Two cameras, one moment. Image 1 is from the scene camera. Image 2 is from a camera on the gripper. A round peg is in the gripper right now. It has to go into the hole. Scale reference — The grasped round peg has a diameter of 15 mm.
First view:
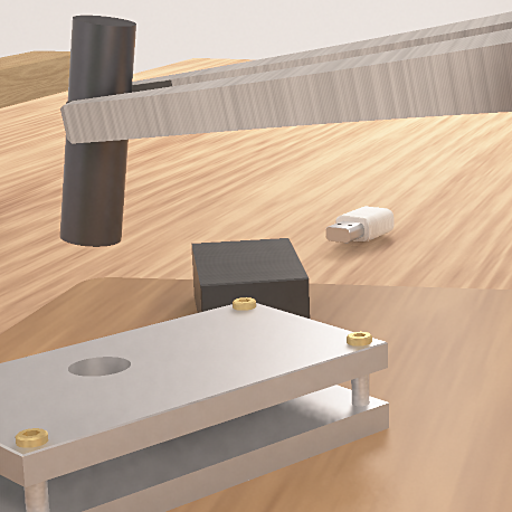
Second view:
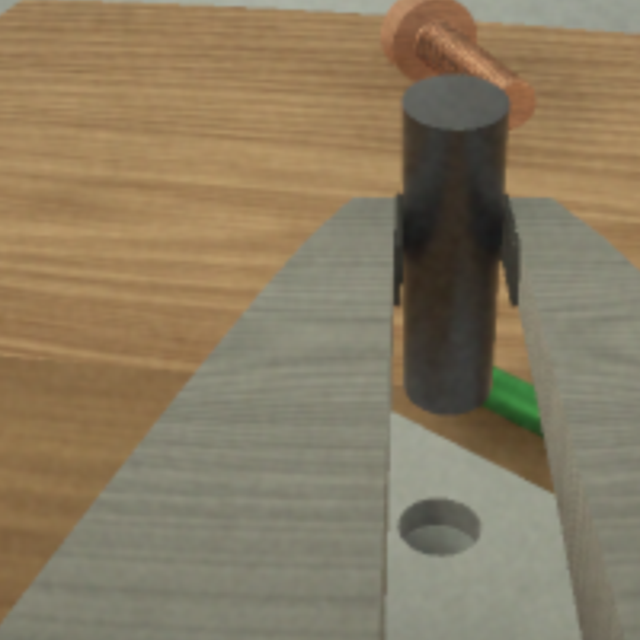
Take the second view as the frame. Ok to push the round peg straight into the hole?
Not yet. Swing the round peg's back end 8° away from the camera, pivoting on its leading end. Then guide it straight in.
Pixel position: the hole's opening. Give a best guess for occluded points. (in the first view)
[99, 366]
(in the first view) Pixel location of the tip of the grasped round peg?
[90, 237]
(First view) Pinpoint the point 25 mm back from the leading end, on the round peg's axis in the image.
[96, 142]
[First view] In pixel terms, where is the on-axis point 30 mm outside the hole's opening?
[91, 254]
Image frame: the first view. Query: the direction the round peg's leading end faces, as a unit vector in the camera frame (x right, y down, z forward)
[-0.15, 0.95, 0.26]
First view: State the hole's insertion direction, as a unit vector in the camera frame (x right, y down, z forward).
[-0.01, 0.97, 0.24]
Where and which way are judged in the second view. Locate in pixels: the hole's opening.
[439, 526]
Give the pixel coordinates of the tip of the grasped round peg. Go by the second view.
[447, 383]
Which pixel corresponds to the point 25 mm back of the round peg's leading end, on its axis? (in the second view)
[451, 270]
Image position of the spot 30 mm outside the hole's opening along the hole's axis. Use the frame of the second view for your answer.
[446, 403]
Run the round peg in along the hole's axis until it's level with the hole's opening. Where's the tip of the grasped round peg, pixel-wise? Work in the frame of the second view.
[439, 526]
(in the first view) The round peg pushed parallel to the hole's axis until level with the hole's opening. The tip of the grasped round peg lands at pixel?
[99, 366]
